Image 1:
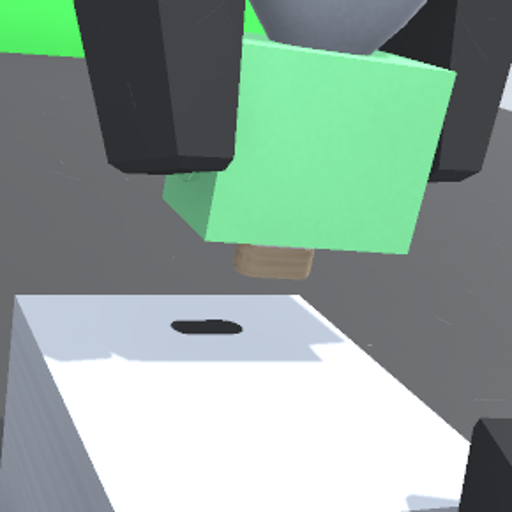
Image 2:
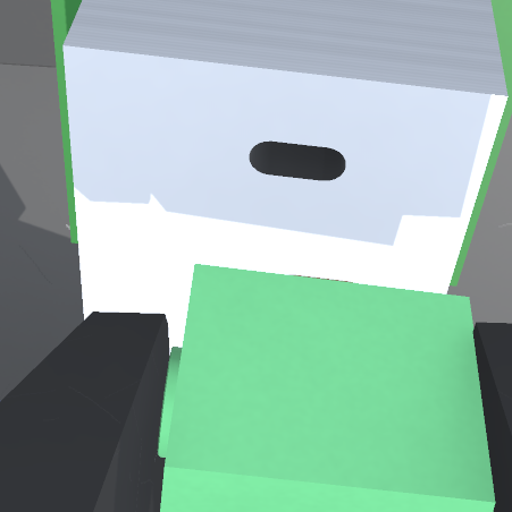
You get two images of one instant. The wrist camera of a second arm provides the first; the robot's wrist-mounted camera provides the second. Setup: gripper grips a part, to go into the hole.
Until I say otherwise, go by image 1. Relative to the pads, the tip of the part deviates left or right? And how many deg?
0 degrees
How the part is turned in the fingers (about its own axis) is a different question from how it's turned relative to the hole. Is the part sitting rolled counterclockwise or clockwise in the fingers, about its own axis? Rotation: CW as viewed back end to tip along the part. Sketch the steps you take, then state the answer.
Across its tip, its midline runs from [235, 270] to [304, 274]
Square in the fingers, that would run from [238, 272] to [301, 272]
So it's rolled about 8° clockwise
=> Clockwise
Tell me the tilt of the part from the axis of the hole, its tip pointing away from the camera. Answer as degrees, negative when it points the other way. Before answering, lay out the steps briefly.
Tip at [270, 272]
20 mm back along its center line: [308, 98]
If it were straight, that would be at [304, 98]
The difference has a component of 0.6 px away from the camera
At about 1.37 px/mm, that's 0.6 / 1.37 = 0.4 mm
Its back end leans asin(0.4 / 20) = 1° that way, so its tip points towards the camera
=> -1
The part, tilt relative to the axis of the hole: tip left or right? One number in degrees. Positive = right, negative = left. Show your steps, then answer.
Tip at [270, 272]
20 mm back along its center line: [308, 98]
If it were straight, that would be at [304, 98]
The difference has a component of 4.0 px right
At about 9.42 px/mm, that's 4.0 / 9.42 = 0.4 mm
Its back end leans asin(0.4 / 20) = 1° that way, so its tip points left
=> -1
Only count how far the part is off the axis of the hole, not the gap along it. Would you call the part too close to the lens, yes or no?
Yes
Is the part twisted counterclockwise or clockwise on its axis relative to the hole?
Clockwise
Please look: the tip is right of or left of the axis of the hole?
Right
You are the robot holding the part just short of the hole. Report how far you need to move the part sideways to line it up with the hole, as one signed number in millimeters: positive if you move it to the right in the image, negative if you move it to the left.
-6.3 mm
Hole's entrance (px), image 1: [207, 327]
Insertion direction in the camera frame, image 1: [-0.13, 0.92, 0.37]
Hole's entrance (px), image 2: [297, 161]
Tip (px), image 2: [319, 291]
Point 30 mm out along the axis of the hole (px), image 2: [274, 418]
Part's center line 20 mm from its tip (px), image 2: [316, 476]
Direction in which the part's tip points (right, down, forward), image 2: [0.04, -0.67, 0.74]
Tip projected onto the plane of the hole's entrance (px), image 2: [323, 218]
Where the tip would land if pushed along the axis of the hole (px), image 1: [255, 352]
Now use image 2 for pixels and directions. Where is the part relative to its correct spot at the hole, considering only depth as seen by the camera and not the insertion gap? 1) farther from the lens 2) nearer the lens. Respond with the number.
1
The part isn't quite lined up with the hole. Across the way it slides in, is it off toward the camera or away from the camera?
away
